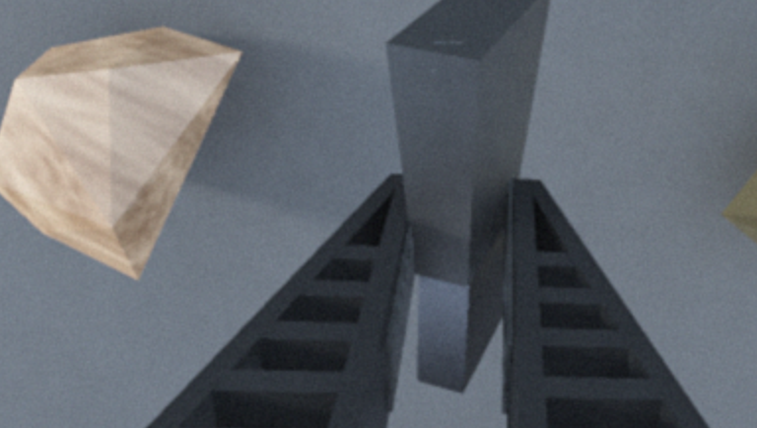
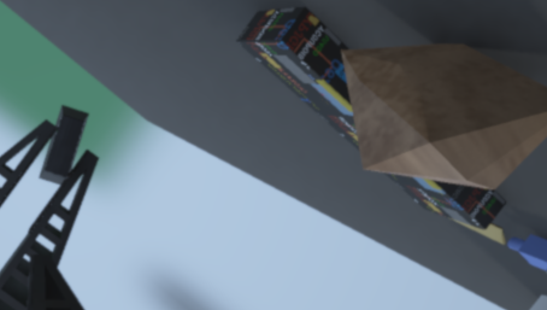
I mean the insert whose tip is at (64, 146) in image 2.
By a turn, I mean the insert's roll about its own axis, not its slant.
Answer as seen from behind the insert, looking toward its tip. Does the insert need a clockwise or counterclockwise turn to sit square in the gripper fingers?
Counterclockwise
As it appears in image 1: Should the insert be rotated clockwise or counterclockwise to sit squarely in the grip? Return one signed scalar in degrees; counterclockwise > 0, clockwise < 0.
18
